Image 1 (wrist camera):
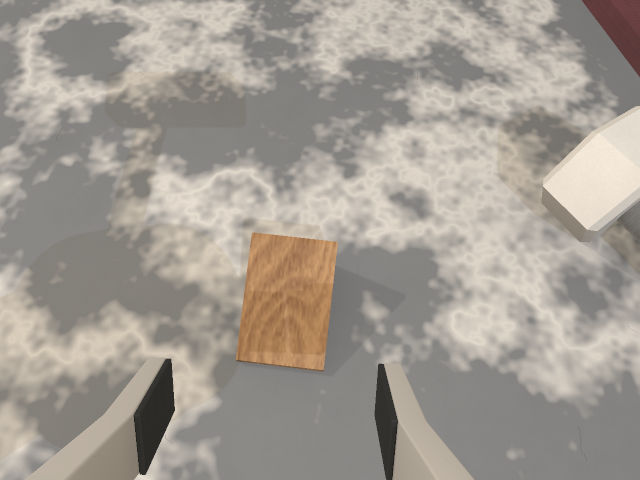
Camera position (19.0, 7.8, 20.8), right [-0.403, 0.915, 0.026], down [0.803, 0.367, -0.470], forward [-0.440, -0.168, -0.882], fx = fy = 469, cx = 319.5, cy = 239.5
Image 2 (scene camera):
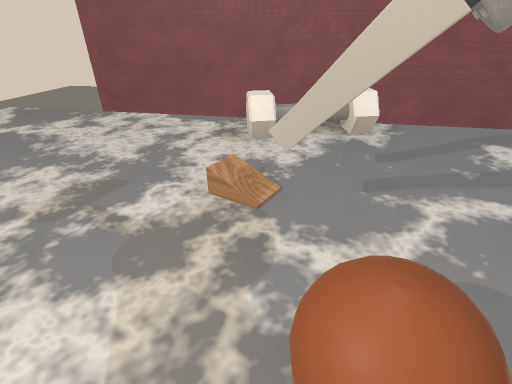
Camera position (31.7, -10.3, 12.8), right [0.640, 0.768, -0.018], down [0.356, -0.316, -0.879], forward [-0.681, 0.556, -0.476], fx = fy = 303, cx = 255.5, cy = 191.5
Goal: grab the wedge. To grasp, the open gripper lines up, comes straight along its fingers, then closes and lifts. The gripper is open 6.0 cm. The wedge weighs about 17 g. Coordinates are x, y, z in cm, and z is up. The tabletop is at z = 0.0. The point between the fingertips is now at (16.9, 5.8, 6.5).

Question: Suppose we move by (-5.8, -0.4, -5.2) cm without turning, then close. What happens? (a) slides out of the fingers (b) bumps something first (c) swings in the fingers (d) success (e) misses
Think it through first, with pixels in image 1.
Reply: Open fingertips: (264, 283) and (397, 286)
Their height above the table: 1.3 cm
Way in: a finger hits the wedge at (261, 307).
Answer: b

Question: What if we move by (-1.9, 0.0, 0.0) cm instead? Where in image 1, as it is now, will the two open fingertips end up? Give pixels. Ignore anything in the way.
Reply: (207, 326) and (397, 331)

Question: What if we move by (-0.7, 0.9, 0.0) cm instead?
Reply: (214, 374) and (414, 379)
